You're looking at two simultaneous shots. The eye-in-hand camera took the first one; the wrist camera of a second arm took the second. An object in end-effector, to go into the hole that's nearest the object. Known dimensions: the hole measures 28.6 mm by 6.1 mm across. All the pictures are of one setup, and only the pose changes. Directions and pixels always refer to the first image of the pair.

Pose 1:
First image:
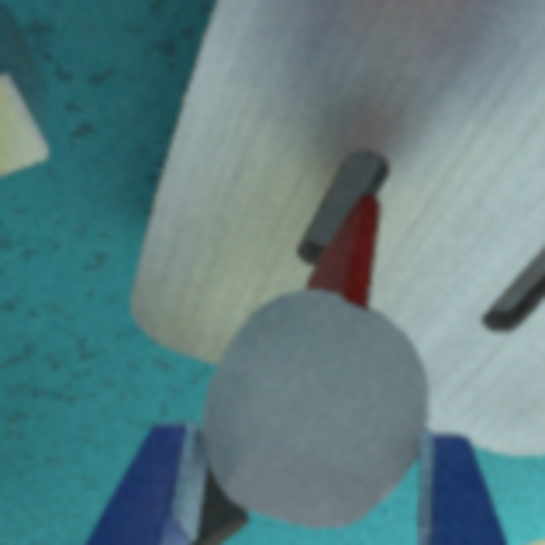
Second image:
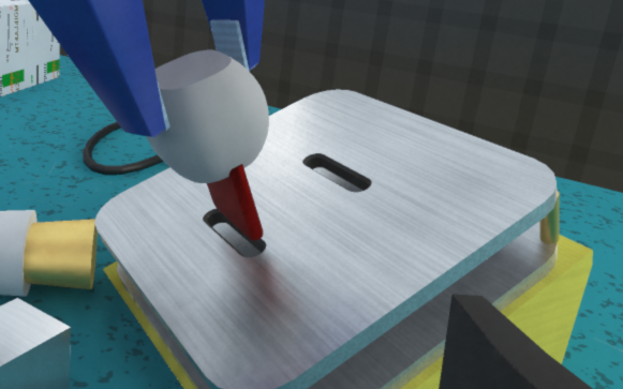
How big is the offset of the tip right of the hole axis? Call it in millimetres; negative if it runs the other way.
1.2
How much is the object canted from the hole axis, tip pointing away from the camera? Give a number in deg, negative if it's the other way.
0

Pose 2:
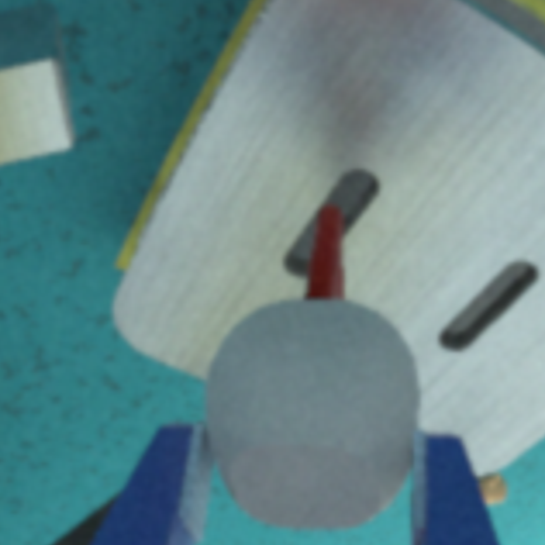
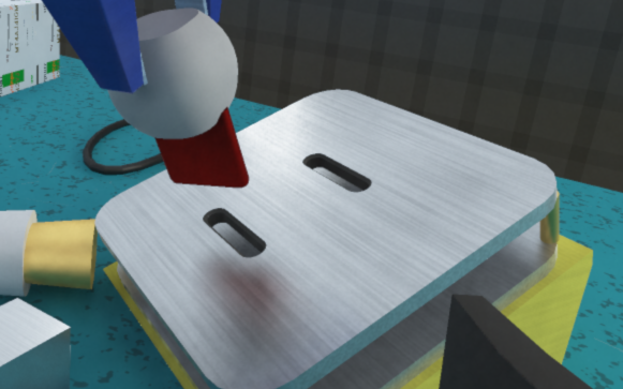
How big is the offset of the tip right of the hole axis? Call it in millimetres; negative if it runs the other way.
1.6
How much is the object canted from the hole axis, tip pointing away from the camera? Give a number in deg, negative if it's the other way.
0

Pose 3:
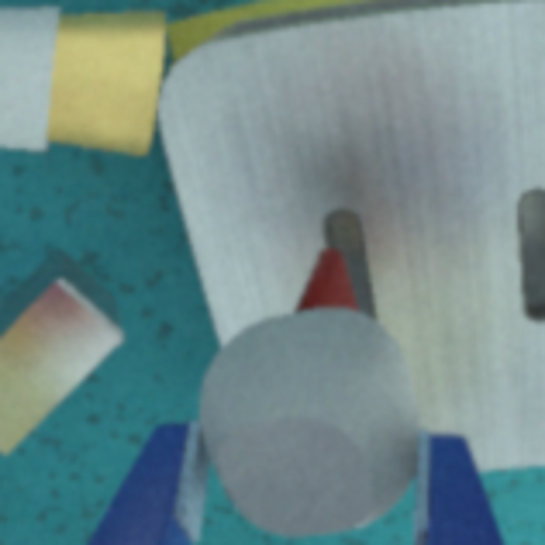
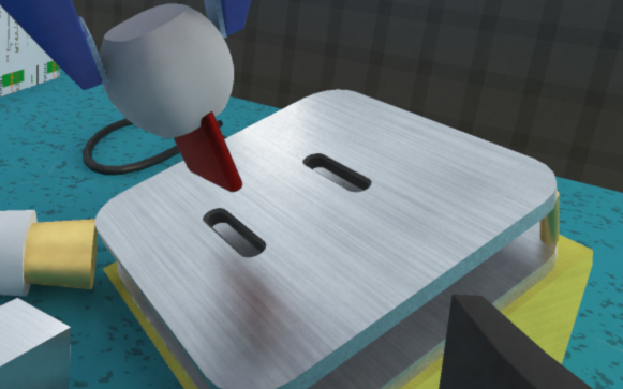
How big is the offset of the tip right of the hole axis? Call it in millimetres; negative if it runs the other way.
0.2
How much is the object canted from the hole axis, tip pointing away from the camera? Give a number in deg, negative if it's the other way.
2

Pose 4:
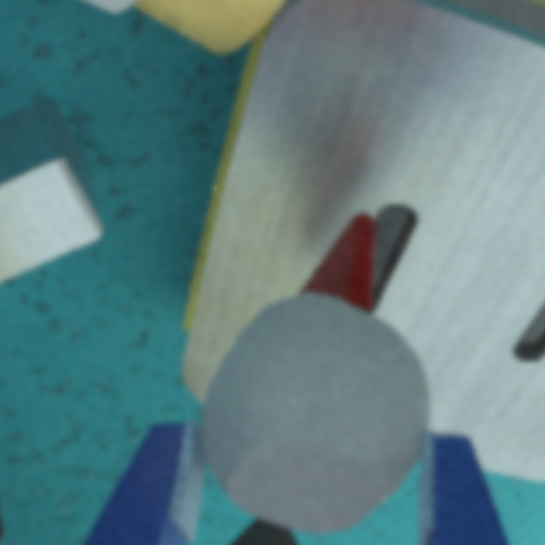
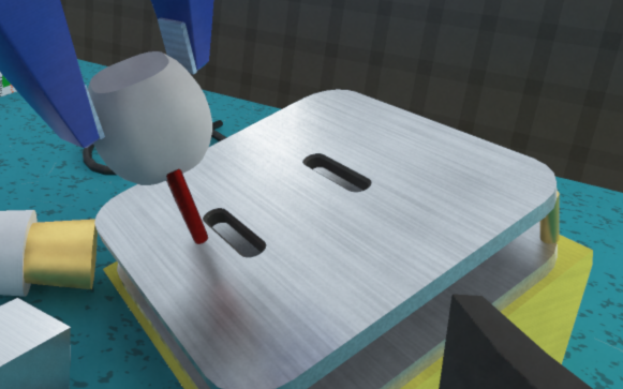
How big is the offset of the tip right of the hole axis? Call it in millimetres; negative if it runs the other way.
-7.9
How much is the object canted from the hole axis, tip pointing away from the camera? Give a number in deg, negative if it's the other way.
1

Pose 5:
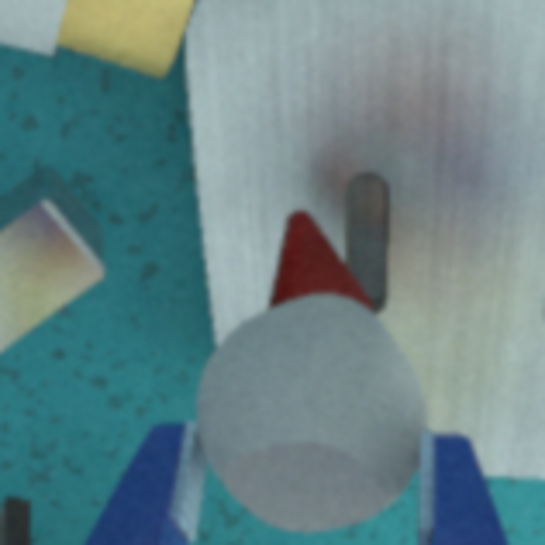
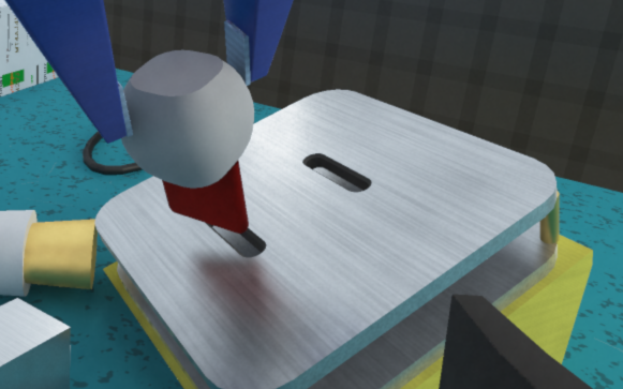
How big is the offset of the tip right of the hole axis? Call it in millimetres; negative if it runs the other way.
-5.5
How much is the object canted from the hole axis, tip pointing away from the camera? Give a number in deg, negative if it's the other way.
-9
